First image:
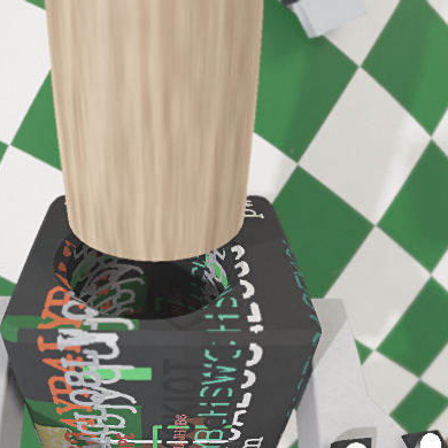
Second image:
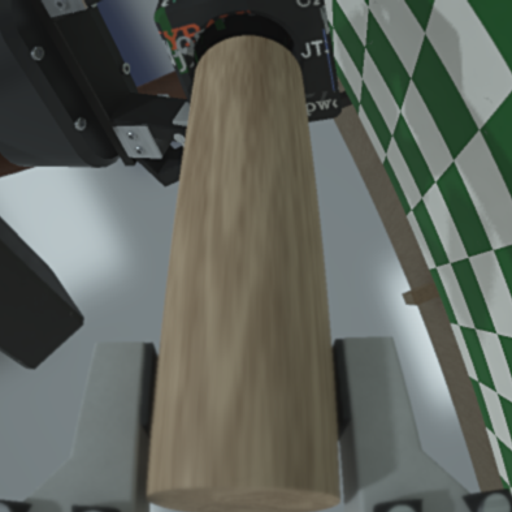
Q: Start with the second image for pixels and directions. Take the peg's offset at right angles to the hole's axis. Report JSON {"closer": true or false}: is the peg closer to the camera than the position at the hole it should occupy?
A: {"closer": false}
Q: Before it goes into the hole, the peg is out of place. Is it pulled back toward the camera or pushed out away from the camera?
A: Pushed out
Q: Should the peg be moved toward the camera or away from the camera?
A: toward the camera
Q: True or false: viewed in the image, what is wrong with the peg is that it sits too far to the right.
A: True
